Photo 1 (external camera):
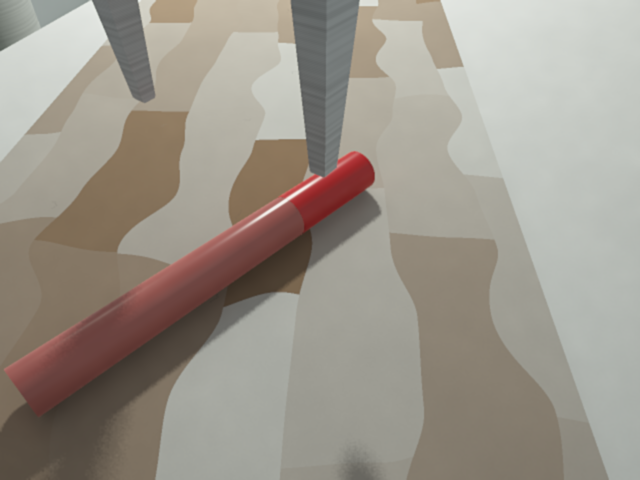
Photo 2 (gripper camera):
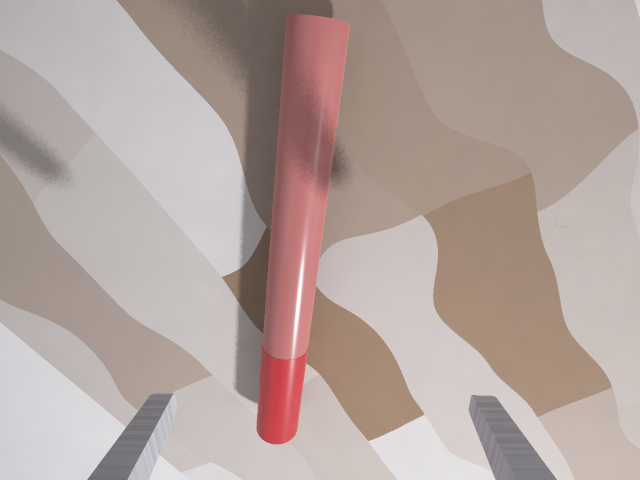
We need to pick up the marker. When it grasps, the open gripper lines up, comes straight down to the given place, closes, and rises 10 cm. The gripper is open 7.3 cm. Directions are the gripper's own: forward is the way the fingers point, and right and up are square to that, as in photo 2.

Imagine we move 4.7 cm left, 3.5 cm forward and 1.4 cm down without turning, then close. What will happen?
A finger hits the marker on the way in.
